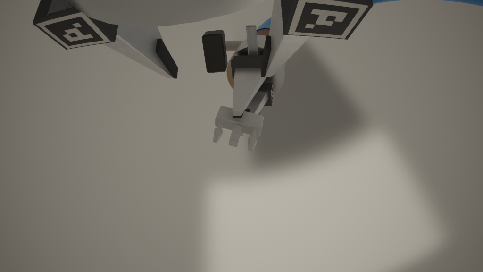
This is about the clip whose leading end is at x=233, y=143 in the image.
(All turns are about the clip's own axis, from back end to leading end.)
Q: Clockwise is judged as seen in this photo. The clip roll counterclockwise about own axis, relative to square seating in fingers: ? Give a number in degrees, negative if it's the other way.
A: -16

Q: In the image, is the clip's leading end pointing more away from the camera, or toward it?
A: Toward
